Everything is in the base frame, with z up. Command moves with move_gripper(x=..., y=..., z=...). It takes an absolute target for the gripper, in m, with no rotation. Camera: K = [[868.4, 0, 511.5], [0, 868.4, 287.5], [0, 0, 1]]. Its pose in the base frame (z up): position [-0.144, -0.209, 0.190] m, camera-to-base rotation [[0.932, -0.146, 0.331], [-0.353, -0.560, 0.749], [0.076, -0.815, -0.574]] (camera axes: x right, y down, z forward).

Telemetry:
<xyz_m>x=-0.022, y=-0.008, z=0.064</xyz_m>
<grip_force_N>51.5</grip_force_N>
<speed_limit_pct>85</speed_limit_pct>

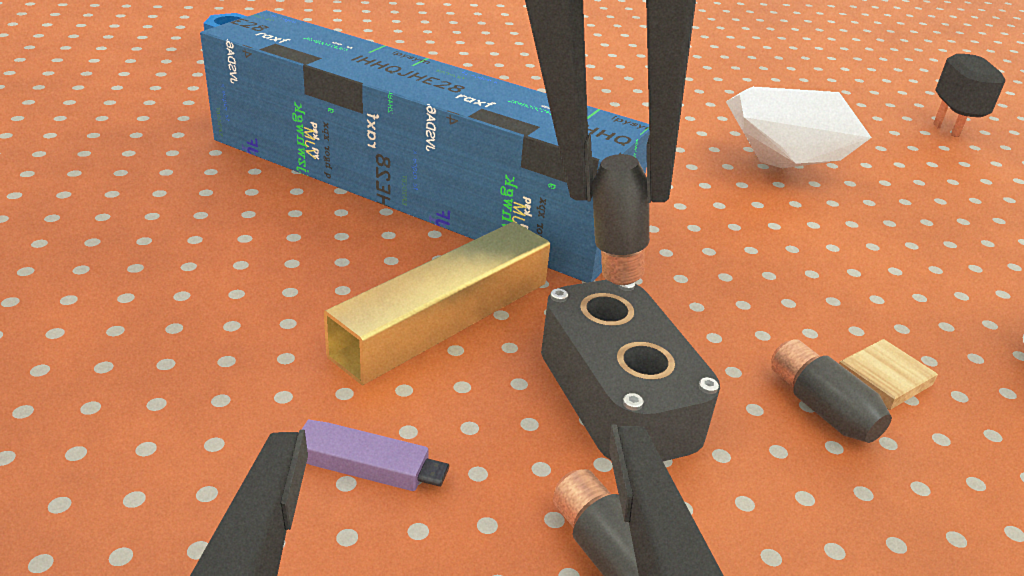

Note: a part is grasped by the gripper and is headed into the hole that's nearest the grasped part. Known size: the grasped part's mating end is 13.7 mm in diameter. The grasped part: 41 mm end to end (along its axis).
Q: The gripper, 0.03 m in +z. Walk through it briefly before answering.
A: Now at x=-0.022, y=-0.008, z=0.064
Move by x=0.000, y=0.000, z=0.030
x: -0.022 + 0.000 = -0.022
y: -0.008 + 0.000 = -0.008
z: 0.064 + 0.030 = 0.094
=> move_gripper(x=-0.022, y=-0.008, z=0.094)
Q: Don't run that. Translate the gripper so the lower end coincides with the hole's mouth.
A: move_gripper(x=-0.026, y=-0.008, z=0.052)
